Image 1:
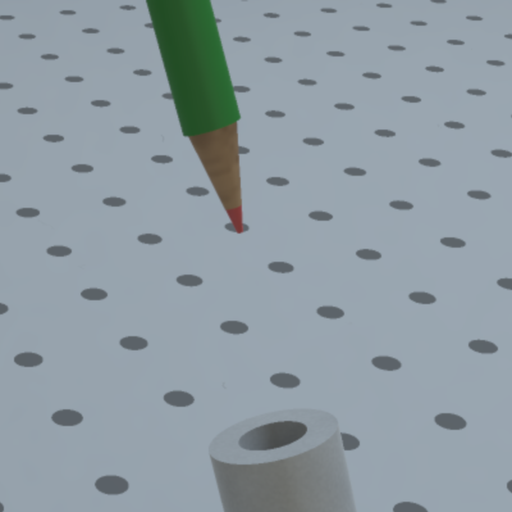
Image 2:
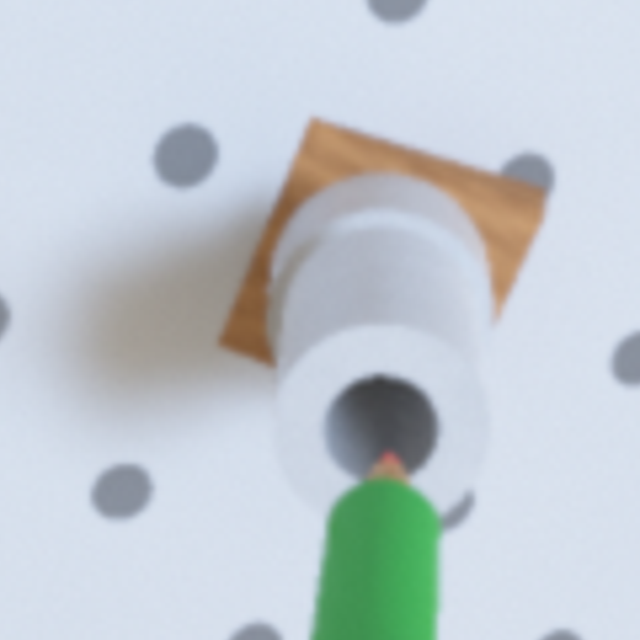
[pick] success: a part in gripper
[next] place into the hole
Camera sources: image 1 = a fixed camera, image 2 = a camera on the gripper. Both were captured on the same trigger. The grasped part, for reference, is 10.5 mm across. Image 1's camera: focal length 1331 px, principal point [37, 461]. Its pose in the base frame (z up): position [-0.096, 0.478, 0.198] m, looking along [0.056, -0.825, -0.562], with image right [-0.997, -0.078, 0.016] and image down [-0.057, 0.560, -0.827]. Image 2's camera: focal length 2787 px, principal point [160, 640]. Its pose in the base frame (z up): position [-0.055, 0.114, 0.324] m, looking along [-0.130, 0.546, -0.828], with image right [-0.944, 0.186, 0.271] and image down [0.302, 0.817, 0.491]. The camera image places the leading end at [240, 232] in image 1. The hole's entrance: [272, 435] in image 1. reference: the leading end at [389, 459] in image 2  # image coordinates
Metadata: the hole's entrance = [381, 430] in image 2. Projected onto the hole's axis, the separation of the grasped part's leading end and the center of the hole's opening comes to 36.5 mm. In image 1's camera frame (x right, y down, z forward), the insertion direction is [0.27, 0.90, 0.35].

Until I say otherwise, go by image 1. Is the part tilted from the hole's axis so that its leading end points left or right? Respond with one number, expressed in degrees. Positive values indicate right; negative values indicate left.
+2

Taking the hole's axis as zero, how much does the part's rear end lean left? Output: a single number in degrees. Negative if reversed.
+2

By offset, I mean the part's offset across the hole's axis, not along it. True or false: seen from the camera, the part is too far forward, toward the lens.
False

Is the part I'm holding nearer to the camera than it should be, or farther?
It's farther than it should be.

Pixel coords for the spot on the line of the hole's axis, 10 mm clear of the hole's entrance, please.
[261, 386]

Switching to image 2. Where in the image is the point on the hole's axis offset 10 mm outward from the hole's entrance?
[381, 459]

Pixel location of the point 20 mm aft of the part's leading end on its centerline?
[383, 533]

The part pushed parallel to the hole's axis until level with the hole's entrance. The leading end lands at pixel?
[387, 349]

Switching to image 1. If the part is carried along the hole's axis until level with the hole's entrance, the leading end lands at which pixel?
[282, 415]

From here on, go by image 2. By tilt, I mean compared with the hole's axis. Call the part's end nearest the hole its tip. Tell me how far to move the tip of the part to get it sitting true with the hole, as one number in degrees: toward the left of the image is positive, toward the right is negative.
2°

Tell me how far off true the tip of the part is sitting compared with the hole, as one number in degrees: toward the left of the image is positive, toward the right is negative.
-2°

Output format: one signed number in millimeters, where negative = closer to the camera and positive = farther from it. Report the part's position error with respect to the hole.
-9.3

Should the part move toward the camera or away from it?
away
